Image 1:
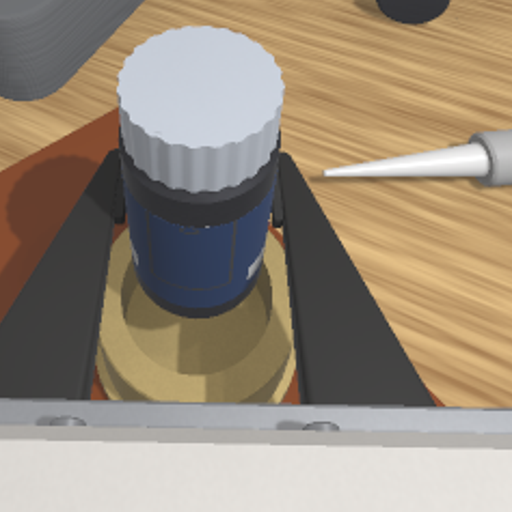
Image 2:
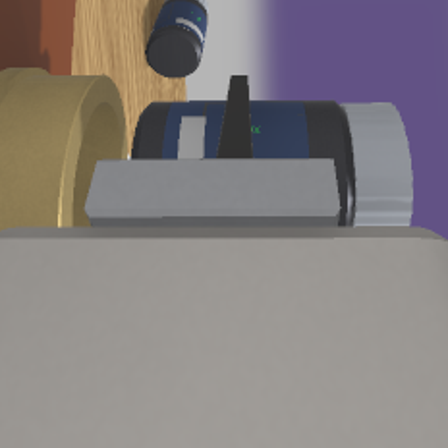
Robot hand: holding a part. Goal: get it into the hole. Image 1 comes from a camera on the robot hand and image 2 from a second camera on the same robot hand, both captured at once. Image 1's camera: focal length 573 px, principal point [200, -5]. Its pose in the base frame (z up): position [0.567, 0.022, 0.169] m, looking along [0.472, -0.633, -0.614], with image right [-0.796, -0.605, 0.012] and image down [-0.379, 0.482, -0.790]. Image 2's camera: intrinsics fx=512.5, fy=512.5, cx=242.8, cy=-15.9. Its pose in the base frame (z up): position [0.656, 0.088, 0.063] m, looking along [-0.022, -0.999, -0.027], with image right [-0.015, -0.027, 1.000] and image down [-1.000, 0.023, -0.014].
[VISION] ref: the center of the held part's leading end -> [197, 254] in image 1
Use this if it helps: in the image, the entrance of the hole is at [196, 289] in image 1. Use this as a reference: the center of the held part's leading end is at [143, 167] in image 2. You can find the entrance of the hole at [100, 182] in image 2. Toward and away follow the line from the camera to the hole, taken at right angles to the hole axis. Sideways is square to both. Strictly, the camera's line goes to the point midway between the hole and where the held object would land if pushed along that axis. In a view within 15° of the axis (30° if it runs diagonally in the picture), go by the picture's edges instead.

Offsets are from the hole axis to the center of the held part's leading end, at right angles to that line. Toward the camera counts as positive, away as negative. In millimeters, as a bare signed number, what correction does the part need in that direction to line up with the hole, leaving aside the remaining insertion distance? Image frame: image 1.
4.0

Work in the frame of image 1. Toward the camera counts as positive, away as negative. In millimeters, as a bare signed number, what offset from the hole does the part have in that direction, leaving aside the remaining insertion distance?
-4.0

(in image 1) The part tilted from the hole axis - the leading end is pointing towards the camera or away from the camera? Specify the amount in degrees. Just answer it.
0°

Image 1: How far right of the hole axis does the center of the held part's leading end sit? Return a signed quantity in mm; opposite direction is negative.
0.0
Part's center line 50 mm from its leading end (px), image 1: [200, 119]
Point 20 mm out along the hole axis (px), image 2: [184, 181]
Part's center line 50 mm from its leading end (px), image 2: [349, 166]
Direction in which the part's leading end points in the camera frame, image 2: [-1.00, 0.01, 0.03]
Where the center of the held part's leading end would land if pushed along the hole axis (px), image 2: [104, 167]
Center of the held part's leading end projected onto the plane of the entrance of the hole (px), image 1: [197, 273]
